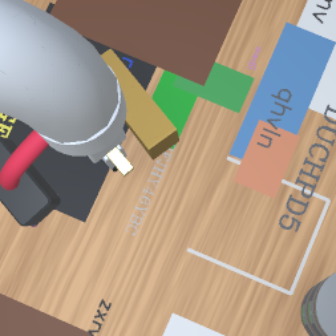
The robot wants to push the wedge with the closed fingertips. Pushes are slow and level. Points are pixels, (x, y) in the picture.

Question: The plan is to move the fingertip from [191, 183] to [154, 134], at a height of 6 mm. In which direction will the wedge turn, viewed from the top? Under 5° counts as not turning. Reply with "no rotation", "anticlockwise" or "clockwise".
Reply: no rotation
